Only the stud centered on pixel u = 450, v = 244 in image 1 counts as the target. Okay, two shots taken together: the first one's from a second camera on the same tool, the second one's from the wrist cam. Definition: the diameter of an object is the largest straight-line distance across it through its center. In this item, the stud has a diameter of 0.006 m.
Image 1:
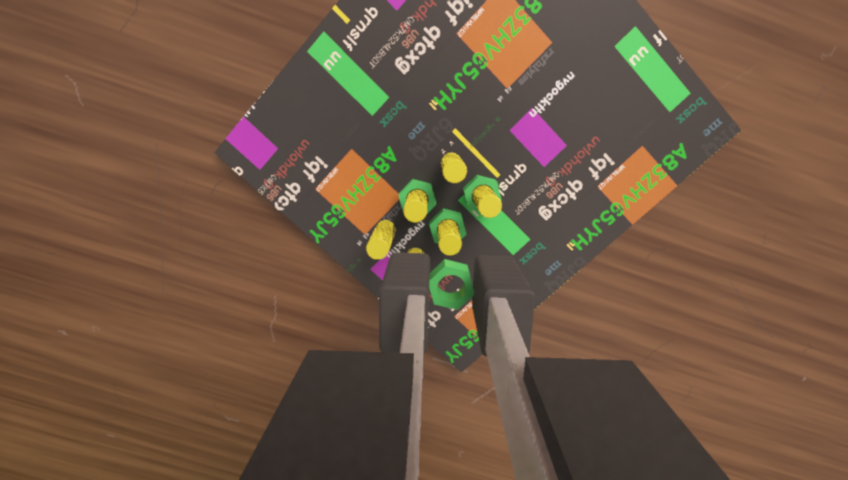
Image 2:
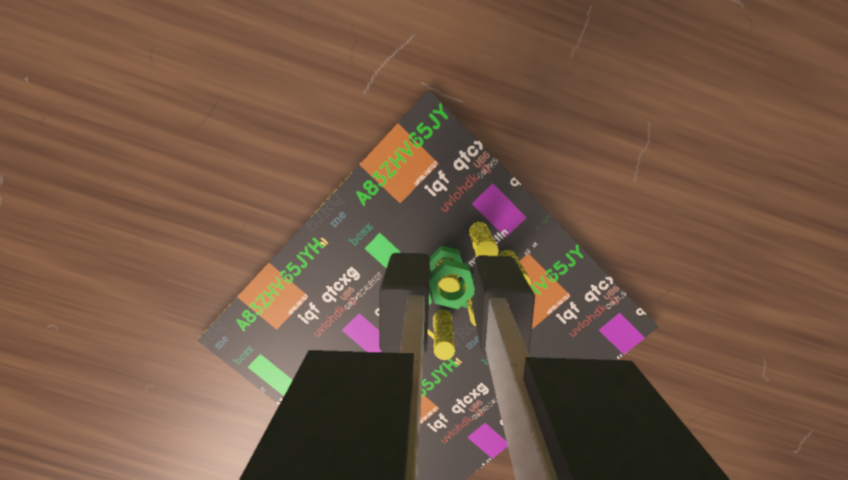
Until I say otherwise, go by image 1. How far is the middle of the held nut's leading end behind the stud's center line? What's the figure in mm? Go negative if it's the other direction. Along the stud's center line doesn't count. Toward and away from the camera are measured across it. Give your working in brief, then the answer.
Image 1: leading end at (450, 280), stud at (450, 244)
Image 2: leading end at (451, 279), stud at (448, 287)
Let g be the gap along the axis, d the offset away from image 1's camera, and s the offset to the right in image 1
s ≈ -1.0 mm
In image 1 it looks 8.4 mm out along the axis: 0.29 g + 0.96 d + 0.01 s = 8.4
In image 2 it looks -1.9 mm out along the axis: 0.38 g - 0.93 d + 0.03 s = -1.9
Solving: g = 9.5 mm, d = 5.9 mm
Answer: 5.9
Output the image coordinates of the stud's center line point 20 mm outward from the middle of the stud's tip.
(453, 271)
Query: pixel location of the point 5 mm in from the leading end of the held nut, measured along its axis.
(451, 288)
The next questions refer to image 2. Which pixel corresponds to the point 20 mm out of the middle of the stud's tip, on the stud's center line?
(451, 322)
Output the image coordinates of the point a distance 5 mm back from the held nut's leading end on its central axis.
(452, 287)
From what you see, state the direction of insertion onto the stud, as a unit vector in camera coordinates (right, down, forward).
[0.02, -0.27, 0.96]
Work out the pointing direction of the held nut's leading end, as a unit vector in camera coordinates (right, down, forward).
[0.02, -0.27, 0.96]
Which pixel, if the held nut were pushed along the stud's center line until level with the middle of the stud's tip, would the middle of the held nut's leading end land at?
(449, 266)
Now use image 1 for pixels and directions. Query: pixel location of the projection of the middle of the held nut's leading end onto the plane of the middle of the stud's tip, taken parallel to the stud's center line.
(449, 266)
